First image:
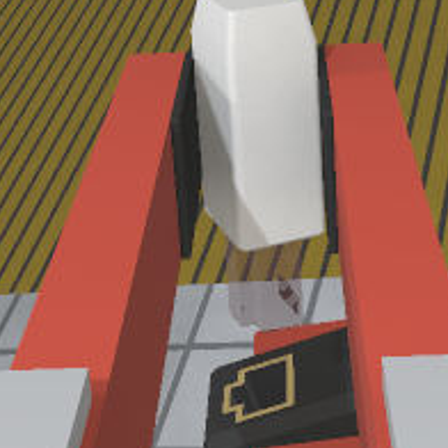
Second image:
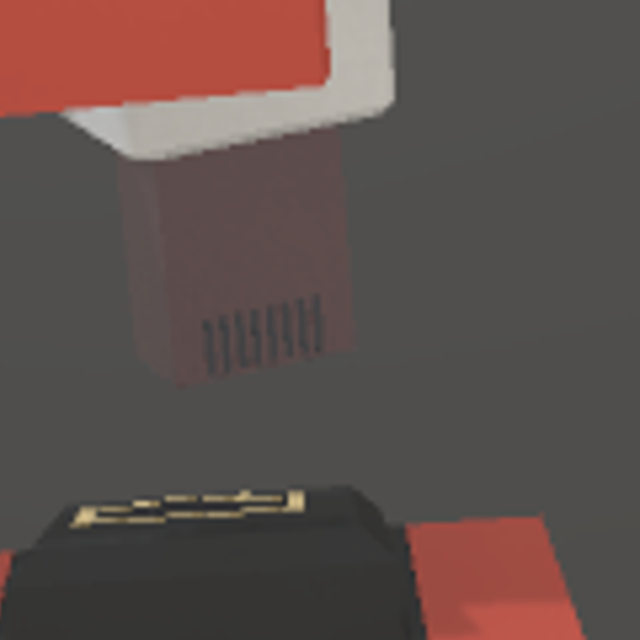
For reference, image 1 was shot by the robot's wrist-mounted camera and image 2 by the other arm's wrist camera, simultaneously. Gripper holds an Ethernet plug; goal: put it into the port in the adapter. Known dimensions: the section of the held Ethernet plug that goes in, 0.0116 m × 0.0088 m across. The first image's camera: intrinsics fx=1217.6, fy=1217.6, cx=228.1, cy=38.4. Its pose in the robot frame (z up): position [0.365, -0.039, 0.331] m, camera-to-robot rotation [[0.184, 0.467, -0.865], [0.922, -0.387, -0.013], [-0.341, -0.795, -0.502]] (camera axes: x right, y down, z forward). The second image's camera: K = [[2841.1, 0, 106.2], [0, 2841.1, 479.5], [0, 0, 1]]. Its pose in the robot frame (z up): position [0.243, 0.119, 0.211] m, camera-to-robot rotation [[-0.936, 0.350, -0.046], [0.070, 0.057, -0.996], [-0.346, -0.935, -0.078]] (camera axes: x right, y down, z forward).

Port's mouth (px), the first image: [265, 387]
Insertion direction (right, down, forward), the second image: [0.08, 0.99, 0.09]
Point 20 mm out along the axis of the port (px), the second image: [166, 187]
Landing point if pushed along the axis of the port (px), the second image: [256, 511]
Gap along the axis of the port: 10 mm
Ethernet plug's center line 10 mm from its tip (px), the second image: [231, 196]
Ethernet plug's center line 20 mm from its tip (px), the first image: [261, 191]
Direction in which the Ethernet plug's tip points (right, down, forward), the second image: [0.10, 0.92, 0.38]
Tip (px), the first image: [268, 312]
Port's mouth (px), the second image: [190, 509]
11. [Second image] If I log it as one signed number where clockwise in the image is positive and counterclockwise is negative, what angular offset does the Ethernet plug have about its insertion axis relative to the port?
-22°
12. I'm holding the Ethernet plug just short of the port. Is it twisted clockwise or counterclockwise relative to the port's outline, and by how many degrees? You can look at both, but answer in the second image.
Counterclockwise, 22 degrees.
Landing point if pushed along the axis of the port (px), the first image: [290, 364]
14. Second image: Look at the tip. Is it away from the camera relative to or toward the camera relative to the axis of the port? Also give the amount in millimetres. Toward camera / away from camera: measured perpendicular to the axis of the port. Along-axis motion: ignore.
4 mm toward
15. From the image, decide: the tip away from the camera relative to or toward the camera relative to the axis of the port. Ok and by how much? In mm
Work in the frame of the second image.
4 mm toward
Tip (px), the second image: [245, 355]
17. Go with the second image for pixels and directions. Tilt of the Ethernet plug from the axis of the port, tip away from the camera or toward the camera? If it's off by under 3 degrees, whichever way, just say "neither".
Away
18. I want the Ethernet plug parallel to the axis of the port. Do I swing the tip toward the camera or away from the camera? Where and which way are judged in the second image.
Toward
